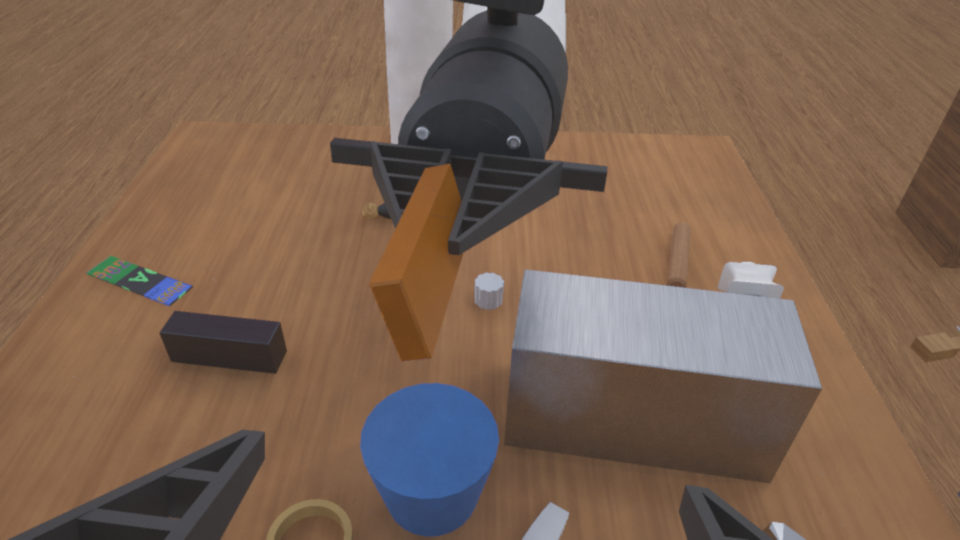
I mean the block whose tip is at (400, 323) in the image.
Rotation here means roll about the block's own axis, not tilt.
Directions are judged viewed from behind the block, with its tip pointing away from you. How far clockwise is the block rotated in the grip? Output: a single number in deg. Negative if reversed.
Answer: 17
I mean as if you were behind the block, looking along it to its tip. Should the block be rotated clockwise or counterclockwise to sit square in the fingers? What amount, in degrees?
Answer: counterclockwise, 17°
